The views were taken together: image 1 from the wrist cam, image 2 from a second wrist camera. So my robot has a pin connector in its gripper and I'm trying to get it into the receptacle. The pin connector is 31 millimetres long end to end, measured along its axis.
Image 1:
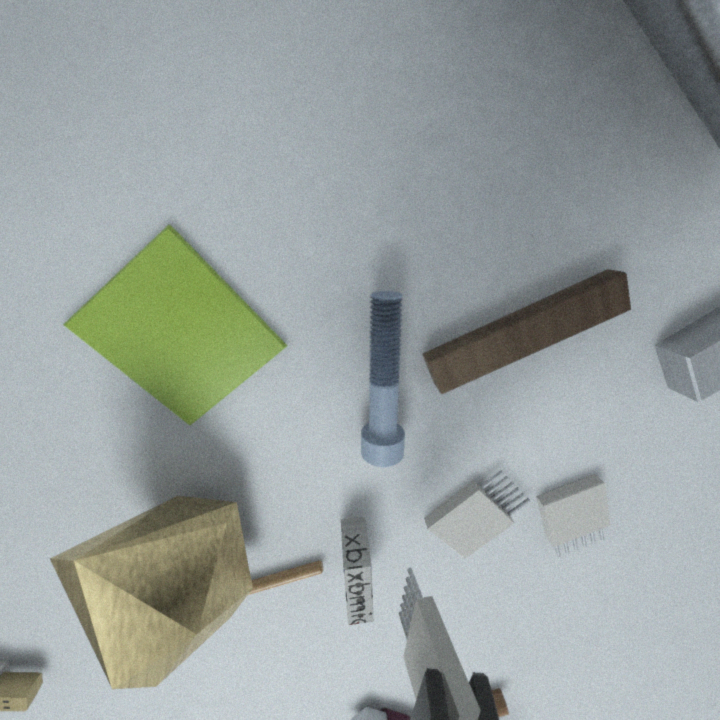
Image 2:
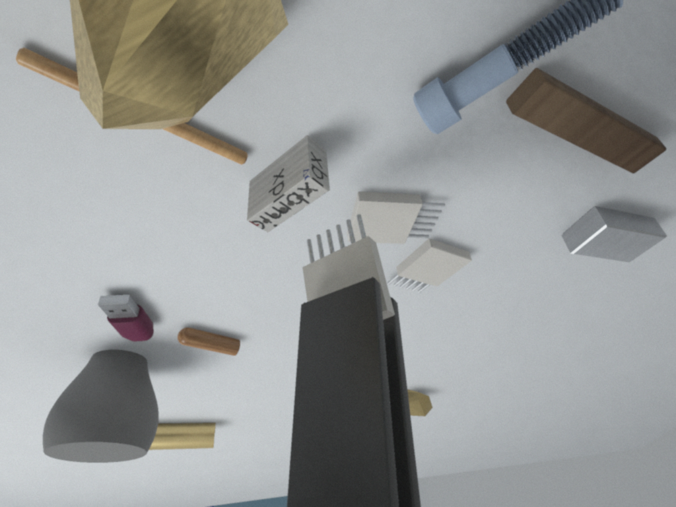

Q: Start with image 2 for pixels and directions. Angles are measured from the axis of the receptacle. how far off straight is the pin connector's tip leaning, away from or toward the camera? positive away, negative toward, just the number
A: -5°
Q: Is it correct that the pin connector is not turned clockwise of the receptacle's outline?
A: No
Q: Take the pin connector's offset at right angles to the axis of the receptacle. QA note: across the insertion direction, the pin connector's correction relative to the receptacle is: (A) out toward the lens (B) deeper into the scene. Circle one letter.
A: A
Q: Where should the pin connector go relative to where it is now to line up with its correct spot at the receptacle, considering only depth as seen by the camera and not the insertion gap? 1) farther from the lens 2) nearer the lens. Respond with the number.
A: 2
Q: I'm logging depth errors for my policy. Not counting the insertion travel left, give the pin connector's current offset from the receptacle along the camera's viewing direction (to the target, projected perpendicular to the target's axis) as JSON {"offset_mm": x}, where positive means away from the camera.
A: {"offset_mm": 6}
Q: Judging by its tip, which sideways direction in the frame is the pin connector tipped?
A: Left
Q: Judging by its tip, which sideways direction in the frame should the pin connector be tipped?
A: Right
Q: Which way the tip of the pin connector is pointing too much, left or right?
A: It points too much to the left.
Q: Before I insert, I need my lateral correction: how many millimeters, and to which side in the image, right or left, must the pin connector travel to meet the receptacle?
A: 13 mm, left
